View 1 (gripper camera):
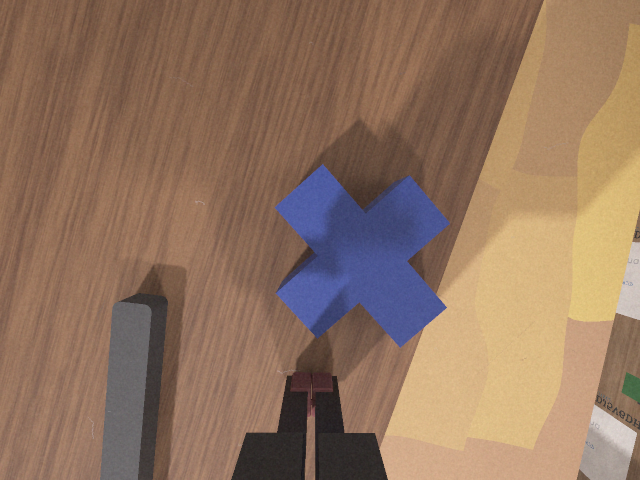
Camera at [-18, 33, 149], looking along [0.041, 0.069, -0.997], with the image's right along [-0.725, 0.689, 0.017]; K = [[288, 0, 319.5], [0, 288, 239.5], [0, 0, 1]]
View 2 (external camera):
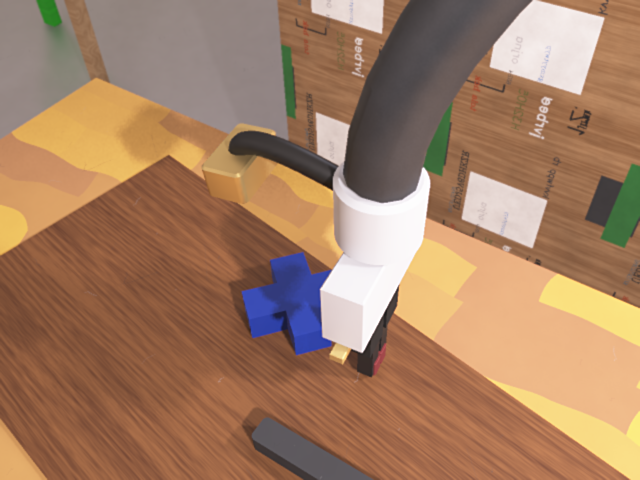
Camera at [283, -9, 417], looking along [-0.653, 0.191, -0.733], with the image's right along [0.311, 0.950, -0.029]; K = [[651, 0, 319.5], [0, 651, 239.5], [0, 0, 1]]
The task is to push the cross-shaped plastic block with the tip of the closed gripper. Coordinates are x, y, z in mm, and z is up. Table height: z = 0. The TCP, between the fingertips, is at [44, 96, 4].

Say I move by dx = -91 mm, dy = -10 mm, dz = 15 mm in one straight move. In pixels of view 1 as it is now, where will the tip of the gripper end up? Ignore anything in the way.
[439, 257]

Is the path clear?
No.
